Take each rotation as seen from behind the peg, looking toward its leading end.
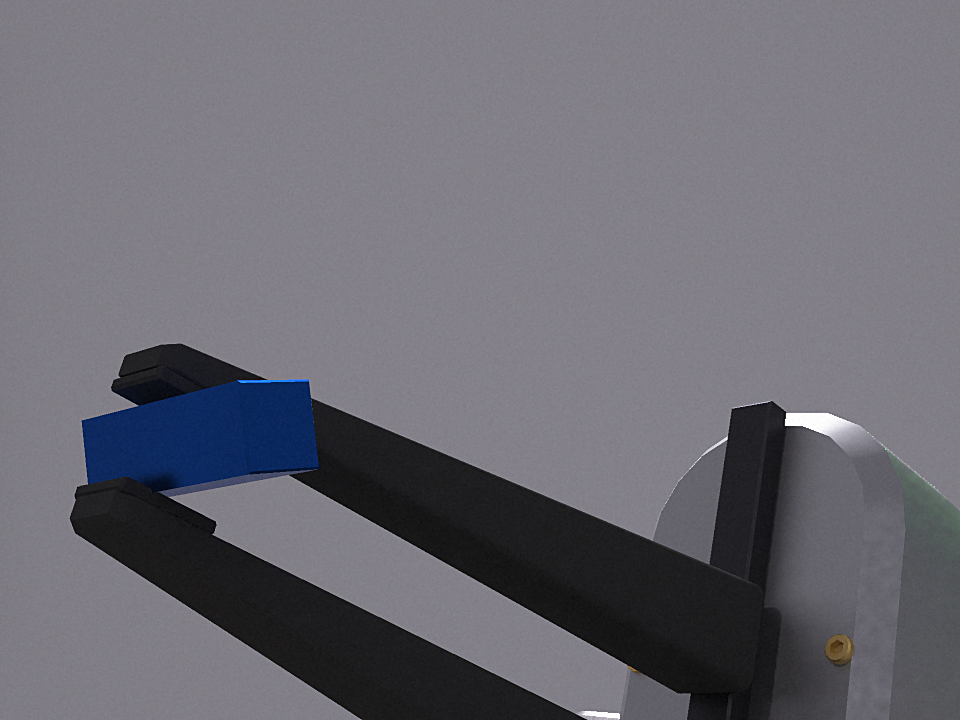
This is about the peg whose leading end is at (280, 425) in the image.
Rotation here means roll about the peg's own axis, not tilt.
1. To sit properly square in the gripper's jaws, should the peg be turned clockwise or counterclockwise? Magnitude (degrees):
Counterclockwise, 27°
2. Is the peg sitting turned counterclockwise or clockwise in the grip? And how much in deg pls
Clockwise, 27°
